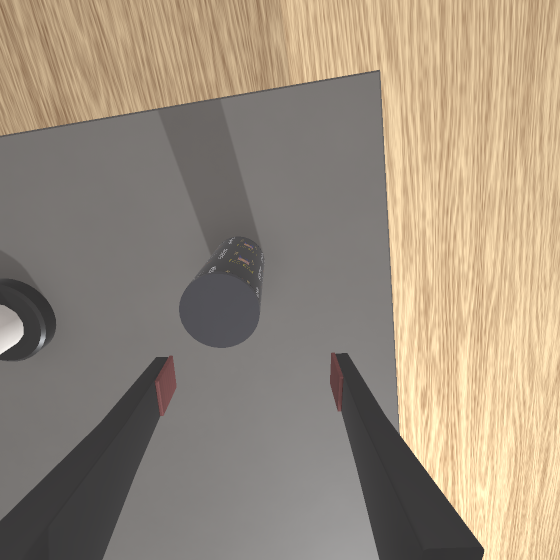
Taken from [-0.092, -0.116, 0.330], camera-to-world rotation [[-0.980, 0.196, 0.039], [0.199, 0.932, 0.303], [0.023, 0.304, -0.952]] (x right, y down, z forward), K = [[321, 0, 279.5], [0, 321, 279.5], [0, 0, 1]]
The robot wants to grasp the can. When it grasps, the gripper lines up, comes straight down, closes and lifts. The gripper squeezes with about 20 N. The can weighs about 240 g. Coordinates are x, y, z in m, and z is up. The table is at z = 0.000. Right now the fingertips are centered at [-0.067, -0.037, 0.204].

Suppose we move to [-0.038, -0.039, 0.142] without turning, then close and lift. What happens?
The fingers miss it, and close on air.
